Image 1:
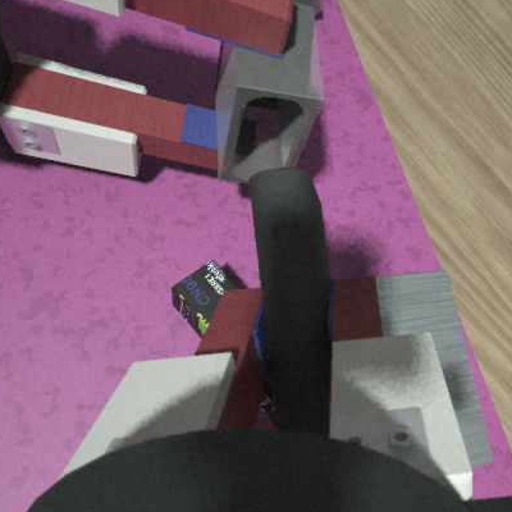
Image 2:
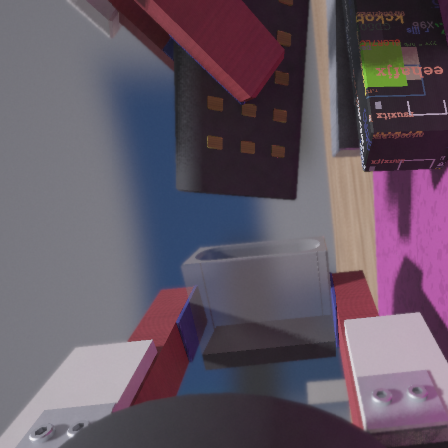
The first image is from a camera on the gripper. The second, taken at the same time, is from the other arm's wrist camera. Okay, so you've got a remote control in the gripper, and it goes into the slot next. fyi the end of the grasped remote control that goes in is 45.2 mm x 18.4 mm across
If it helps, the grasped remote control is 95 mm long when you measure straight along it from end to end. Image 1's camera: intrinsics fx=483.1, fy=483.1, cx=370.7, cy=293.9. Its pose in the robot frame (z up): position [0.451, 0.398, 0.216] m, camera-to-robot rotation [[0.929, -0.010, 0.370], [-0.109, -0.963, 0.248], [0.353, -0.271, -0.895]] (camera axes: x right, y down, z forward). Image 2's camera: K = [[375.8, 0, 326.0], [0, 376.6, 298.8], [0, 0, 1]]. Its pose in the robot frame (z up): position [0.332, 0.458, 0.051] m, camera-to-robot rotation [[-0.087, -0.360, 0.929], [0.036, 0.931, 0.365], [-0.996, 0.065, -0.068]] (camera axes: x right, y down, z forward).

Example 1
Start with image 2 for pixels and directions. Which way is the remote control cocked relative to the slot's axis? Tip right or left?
Left
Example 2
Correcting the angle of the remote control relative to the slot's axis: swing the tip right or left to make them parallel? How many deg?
11 degrees right
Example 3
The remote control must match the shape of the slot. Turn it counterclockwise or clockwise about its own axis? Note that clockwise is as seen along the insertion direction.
Clockwise
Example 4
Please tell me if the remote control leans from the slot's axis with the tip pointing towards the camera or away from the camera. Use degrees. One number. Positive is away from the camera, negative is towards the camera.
-3
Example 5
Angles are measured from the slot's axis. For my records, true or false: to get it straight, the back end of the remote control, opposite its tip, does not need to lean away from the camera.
True
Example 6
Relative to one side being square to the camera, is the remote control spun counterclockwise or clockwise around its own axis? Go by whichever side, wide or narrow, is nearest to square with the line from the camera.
Counterclockwise
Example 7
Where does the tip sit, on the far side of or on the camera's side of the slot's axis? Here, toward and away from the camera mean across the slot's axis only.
Far side
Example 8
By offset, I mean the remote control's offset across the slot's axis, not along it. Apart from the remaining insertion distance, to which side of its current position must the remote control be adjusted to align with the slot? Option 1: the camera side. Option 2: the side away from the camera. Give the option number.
1
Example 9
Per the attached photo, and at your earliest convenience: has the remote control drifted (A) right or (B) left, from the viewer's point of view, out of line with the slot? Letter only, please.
B
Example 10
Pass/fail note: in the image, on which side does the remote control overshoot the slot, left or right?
Left
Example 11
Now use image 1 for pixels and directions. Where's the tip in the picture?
[288, 192]
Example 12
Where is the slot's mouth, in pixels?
[265, 145]
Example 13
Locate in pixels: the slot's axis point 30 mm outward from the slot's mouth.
[271, 223]
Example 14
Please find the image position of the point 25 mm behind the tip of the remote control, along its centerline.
[297, 266]
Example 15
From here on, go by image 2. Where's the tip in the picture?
[239, 195]
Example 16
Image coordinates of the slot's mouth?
[258, 249]
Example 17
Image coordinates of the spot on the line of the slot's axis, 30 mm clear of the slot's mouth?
[246, 169]
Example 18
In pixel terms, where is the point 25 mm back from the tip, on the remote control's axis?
[241, 125]
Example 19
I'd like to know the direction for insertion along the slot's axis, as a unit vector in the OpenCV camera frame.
[0.08, 0.93, 0.37]
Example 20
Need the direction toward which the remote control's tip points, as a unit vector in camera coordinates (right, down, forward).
[-0.09, 0.96, 0.28]
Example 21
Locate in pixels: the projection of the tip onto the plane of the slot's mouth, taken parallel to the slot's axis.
[247, 247]
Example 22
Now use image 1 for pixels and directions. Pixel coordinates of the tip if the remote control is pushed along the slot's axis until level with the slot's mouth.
[283, 138]
